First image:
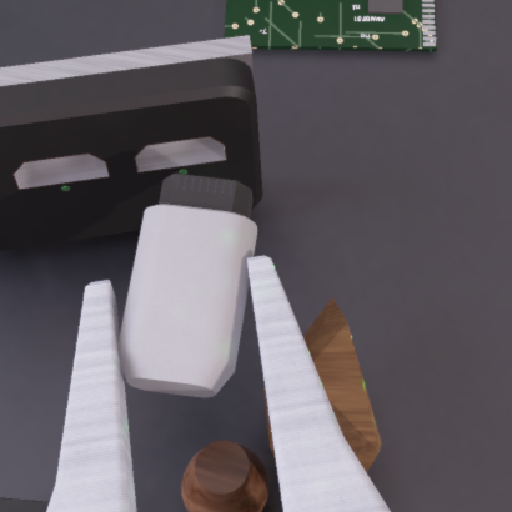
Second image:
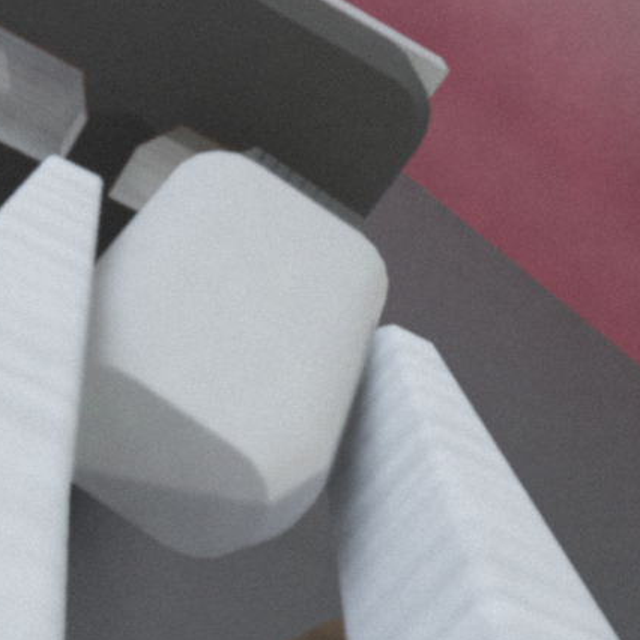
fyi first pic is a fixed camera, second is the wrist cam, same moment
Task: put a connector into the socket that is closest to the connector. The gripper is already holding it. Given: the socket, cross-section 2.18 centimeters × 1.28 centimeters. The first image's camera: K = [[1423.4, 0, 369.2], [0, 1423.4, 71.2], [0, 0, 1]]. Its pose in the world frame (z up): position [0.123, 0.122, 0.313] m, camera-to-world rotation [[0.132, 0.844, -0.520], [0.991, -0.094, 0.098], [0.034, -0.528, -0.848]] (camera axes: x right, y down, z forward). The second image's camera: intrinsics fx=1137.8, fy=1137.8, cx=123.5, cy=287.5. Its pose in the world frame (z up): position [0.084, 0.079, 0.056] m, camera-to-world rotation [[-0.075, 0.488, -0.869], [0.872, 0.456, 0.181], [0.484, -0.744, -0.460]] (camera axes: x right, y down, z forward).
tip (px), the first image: [207, 185]
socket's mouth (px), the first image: [180, 153]
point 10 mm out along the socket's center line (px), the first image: [184, 189]
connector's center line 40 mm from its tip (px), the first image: [177, 350]
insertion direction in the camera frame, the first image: [-0.18, -0.84, 0.51]
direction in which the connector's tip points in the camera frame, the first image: [0.12, -0.89, 0.43]
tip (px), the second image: [284, 222]
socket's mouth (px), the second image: [208, 195]
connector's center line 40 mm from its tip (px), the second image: [180, 406]
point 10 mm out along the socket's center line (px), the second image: [211, 232]
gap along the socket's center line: 13 mm
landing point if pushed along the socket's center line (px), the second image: [275, 173]
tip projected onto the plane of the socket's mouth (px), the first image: [201, 137]
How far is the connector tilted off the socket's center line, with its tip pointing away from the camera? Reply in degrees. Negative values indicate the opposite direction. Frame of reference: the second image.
6
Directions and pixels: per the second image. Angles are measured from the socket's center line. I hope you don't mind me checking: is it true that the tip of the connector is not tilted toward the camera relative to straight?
Yes
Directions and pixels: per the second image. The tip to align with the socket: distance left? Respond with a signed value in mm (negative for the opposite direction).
9
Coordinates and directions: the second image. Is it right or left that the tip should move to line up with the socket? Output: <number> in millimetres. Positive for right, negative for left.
-9
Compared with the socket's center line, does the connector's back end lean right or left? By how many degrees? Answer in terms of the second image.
left, 17°
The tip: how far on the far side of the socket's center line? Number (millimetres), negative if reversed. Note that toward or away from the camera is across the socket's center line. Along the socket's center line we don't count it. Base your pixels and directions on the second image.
-2
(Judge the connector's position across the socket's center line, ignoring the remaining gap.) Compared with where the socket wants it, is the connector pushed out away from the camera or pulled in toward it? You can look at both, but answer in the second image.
Pulled in
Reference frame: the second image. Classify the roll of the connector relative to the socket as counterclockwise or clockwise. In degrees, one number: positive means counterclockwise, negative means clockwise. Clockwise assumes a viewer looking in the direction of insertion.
1
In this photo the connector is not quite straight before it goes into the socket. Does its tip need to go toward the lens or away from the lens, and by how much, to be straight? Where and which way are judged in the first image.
Away from the lens, 7°
